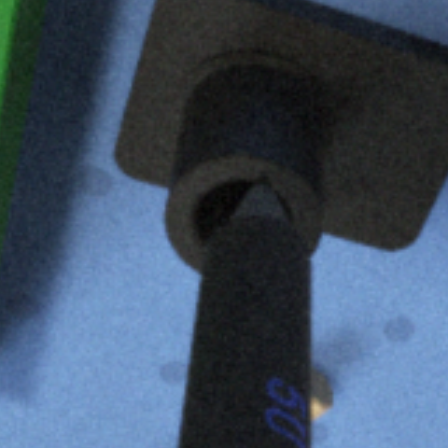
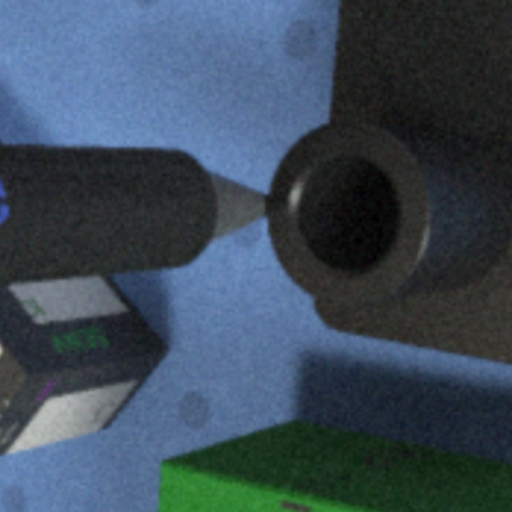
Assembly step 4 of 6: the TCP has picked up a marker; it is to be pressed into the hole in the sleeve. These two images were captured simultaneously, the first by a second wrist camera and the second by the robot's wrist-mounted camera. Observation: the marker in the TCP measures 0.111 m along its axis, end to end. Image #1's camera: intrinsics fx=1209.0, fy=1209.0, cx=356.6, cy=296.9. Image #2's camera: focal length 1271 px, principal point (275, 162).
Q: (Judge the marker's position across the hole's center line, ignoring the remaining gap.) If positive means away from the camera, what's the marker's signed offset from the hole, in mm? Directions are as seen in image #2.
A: +9.5 mm
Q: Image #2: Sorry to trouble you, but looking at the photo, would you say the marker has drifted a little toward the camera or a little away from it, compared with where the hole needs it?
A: away
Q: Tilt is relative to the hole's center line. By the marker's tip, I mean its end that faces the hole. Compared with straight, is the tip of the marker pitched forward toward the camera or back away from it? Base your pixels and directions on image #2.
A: The tip is pitched forward toward the camera.
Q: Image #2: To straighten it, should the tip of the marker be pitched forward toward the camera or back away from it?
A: The tip should be pitched back away from the camera.
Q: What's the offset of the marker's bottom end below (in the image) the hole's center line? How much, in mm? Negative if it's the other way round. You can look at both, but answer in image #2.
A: -1.5
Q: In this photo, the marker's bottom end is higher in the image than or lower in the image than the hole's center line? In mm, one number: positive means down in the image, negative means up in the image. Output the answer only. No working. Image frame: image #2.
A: -1.5
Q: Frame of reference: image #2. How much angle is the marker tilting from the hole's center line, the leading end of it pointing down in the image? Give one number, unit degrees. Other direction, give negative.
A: 0
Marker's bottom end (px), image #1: (262, 179)
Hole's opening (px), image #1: (243, 224)
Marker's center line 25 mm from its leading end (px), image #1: (256, 272)
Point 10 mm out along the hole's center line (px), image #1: (240, 262)
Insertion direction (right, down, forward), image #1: [-0.03, -0.61, 0.79]
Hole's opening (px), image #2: (343, 213)
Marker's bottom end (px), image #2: (276, 204)
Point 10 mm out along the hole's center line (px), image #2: (305, 215)
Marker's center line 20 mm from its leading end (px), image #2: (183, 207)
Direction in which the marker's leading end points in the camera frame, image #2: [0.57, 0.01, 0.82]
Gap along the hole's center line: 1.4 mm
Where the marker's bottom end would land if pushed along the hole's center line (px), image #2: (281, 204)
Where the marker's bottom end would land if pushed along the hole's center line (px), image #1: (263, 174)
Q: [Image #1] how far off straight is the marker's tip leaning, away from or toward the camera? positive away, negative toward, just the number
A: +3°
